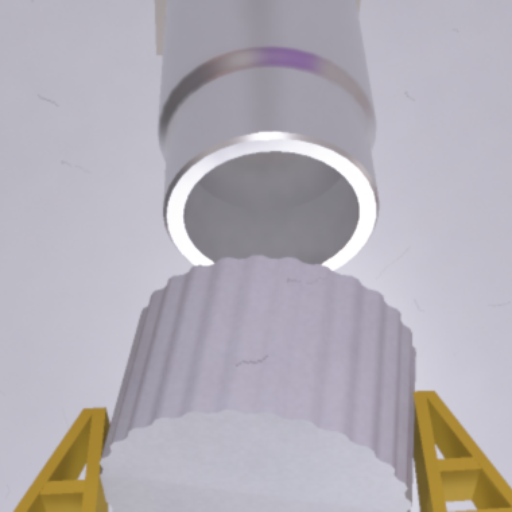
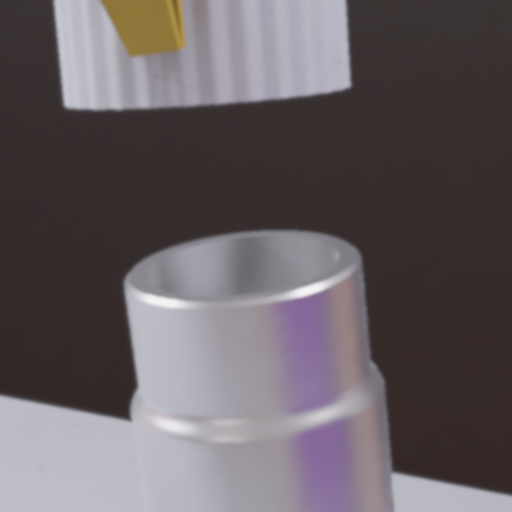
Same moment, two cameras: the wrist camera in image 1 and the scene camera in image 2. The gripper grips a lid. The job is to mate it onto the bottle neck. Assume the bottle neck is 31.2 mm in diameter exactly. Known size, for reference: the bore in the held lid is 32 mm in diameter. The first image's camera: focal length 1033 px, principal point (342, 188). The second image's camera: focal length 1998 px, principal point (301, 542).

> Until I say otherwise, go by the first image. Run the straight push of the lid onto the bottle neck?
Not yet. Swing the lid's back end 9° right, pivoting on its leading end. Shift the lid 2.0 mm to the near side. Then push it straight on.
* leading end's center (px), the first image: (276, 350)
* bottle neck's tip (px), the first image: (272, 217)
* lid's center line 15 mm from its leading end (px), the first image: (261, 450)
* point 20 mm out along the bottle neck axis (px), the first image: (277, 326)
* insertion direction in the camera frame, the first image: [-0.08, -0.69, 0.72]
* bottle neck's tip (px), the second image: (242, 264)
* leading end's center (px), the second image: (207, 95)
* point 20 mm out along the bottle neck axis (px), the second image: (224, 113)
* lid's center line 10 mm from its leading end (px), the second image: (201, 13)
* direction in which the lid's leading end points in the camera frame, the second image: [0.07, 0.96, 0.28]
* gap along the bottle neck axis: 22.4 mm
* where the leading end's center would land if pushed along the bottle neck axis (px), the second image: (228, 264)
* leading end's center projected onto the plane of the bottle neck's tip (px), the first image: (270, 227)
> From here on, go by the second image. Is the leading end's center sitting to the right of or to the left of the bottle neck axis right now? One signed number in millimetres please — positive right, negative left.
-1.8
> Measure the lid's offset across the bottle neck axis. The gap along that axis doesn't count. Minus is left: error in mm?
-1.8 mm
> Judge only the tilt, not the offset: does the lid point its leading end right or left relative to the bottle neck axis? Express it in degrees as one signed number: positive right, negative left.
-2
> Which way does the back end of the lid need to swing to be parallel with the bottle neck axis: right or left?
left
